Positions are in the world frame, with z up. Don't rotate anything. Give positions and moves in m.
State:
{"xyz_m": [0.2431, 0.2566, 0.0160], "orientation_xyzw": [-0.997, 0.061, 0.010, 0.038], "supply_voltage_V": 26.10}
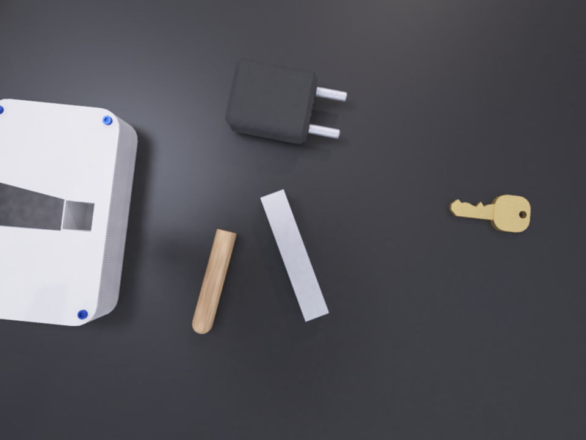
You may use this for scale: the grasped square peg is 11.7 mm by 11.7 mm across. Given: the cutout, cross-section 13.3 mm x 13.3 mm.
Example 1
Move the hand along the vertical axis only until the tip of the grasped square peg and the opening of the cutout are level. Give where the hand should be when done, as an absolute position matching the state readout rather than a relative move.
[0.2431, 0.2566, -0.0147]

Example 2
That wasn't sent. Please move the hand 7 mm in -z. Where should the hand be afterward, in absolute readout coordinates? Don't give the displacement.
[0.2431, 0.2566, 0.0090]
